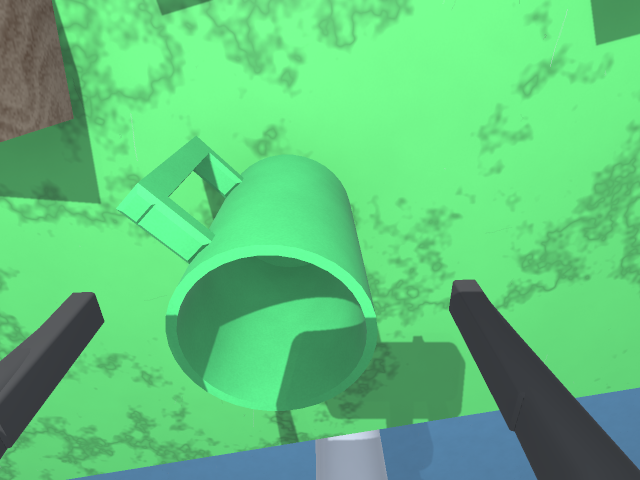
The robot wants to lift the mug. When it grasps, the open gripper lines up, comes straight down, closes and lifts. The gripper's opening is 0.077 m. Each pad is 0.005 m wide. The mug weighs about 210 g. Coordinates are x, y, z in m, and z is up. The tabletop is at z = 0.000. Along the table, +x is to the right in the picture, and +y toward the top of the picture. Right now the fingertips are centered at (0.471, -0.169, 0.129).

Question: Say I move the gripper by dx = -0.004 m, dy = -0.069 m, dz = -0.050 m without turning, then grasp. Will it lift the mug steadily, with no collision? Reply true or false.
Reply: false
